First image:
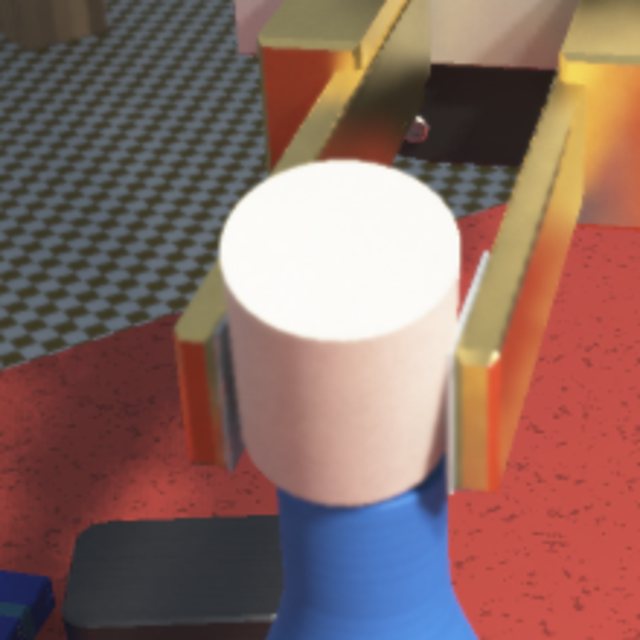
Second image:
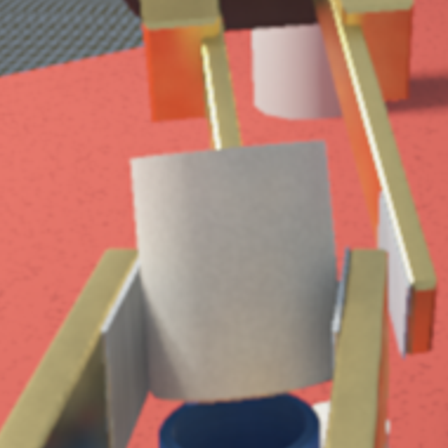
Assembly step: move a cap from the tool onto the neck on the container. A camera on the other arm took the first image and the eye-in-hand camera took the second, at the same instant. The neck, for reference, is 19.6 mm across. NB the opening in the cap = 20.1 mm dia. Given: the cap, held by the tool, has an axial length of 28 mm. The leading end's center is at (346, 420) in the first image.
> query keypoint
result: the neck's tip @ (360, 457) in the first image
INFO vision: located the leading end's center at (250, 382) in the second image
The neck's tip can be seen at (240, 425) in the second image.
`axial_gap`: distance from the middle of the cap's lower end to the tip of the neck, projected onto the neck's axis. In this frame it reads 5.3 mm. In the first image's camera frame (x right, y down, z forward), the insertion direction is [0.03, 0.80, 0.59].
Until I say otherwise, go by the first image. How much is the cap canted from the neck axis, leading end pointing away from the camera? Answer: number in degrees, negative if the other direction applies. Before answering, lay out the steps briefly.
If it were straight, the cap would be seen about 57° from end-on
It's seen about 37° from end-on
Its top leans 57 - 37 = 20° toward the camera, so its leading end points away from the camera
=> +20
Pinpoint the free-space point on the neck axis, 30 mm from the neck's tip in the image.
(349, 215)
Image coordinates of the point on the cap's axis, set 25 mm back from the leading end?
(341, 267)
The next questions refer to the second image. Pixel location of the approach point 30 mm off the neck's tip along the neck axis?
(230, 191)
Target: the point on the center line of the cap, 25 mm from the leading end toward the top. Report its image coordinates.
(231, 174)
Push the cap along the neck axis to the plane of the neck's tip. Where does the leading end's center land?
(251, 422)
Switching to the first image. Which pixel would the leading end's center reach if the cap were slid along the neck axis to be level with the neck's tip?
(348, 459)
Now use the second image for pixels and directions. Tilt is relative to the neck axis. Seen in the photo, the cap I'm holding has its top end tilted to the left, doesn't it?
Yes
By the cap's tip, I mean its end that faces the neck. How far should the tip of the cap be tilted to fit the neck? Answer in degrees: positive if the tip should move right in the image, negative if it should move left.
-3°
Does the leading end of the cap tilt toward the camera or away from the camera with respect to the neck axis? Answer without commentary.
toward
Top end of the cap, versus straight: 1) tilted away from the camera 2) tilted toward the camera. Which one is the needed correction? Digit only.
2
